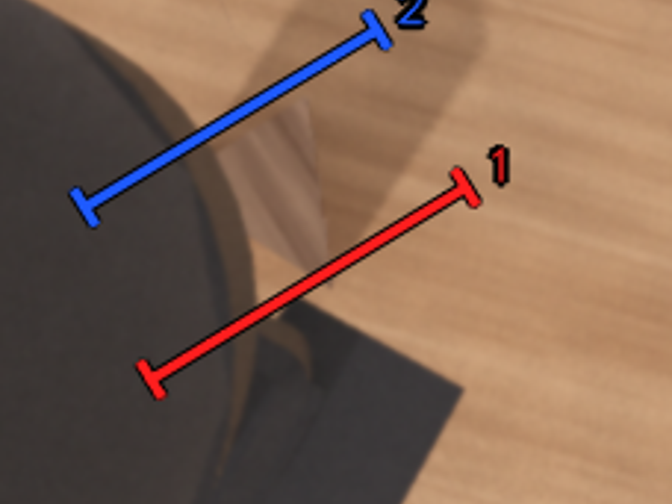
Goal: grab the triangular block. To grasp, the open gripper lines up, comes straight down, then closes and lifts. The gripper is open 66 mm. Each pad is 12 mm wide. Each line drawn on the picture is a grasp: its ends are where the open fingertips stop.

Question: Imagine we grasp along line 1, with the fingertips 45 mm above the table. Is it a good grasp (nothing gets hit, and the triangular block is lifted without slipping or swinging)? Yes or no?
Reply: No
